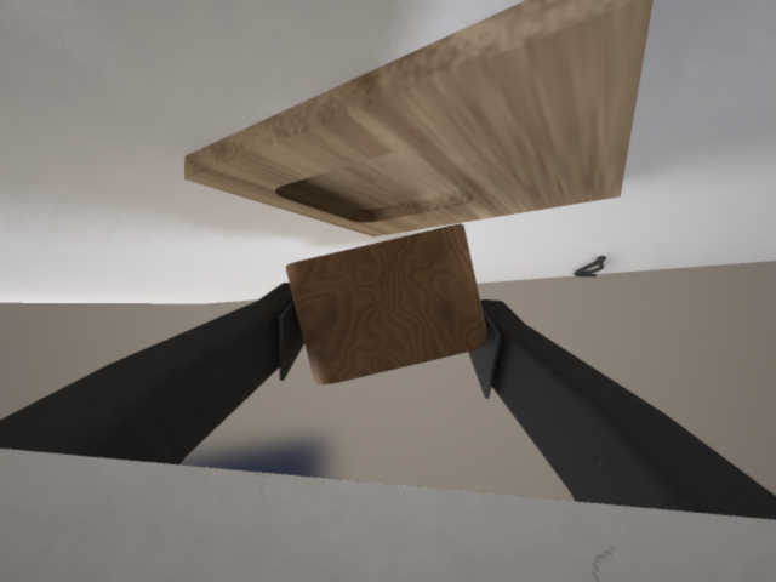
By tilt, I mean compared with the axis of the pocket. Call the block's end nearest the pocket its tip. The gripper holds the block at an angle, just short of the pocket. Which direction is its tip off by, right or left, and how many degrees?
Left, 12 degrees
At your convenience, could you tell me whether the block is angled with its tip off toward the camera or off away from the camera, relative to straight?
Toward
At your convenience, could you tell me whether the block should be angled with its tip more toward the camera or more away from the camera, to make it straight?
Away
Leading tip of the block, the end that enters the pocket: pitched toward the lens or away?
Toward the lens
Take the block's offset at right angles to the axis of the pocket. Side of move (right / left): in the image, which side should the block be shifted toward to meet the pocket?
Right
